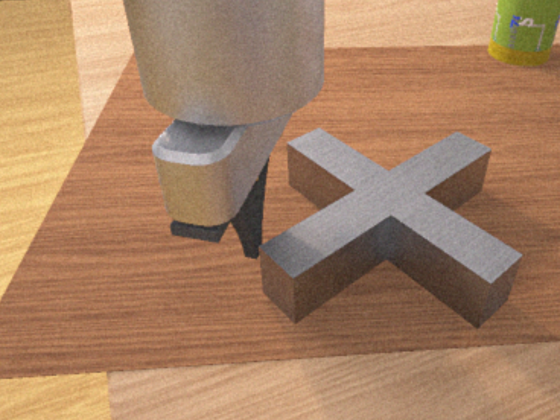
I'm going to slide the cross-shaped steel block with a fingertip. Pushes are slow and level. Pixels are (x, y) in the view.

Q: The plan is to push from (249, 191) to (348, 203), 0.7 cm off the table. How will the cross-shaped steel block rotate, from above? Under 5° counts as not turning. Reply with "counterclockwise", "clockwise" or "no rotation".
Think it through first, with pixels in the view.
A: In the view, it goes mostly right.
The center of mass is at (387, 214). Projected to the push's height, it's at (386, 226).
The push's line passes above the center of mass.
Pushing right, above the center of mass, turns it clockwise.
Answer: clockwise
